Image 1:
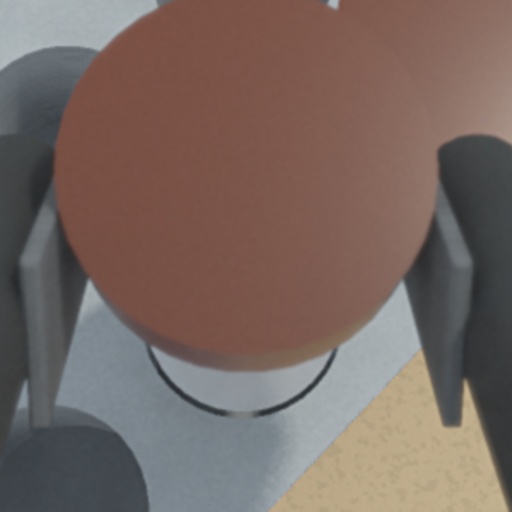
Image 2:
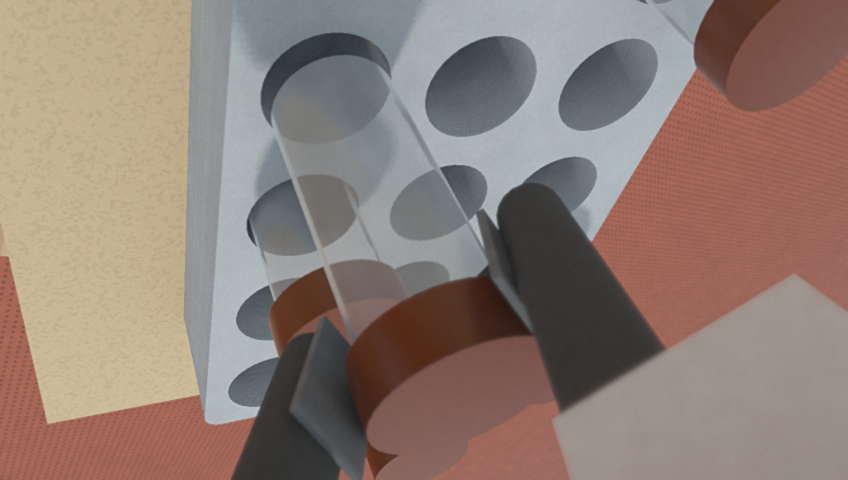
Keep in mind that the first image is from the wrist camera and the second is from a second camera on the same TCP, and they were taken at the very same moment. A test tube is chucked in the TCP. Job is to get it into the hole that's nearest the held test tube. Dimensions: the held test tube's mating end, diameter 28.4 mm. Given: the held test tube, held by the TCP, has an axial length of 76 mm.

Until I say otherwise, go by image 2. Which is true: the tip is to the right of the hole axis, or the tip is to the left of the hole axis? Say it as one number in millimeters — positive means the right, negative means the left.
-0.3
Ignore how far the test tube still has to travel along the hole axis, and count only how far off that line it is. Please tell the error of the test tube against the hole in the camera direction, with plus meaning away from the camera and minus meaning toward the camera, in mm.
-1.1 mm
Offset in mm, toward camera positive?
1.1 mm
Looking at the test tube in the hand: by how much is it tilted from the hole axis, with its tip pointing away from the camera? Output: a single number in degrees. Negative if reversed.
0
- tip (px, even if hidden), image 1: [242, 313]
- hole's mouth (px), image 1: [242, 314]
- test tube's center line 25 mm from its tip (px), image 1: [243, 279]
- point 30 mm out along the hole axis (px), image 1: [241, 273]
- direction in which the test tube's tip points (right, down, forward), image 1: [-0.01, 0.34, 0.94]
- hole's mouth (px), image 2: [327, 91]
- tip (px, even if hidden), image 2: [333, 106]
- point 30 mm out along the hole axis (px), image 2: [369, 179]
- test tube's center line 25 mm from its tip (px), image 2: [367, 182]
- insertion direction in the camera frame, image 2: [-0.36, -0.72, 0.59]
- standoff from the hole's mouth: 6.6 mm
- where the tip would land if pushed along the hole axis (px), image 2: [324, 89]
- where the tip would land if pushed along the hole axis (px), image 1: [242, 321]
